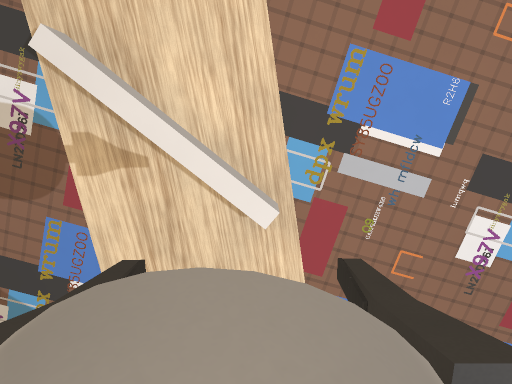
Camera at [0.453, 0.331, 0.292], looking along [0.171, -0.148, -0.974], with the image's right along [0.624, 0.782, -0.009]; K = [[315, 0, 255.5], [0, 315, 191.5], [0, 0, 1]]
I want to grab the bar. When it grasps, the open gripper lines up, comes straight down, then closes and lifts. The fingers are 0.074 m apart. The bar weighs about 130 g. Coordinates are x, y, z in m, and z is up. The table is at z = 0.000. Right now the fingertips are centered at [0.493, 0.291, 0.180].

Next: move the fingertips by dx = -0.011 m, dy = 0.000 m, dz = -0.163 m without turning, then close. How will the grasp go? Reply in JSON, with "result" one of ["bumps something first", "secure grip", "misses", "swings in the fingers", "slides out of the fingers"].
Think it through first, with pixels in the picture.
Open fingertips: [201, 174] and [284, 173]
Their height above the table: 0.017 m
Way in: a finger hits the bar at [198, 177].
Answer: {"result": "bumps something first"}
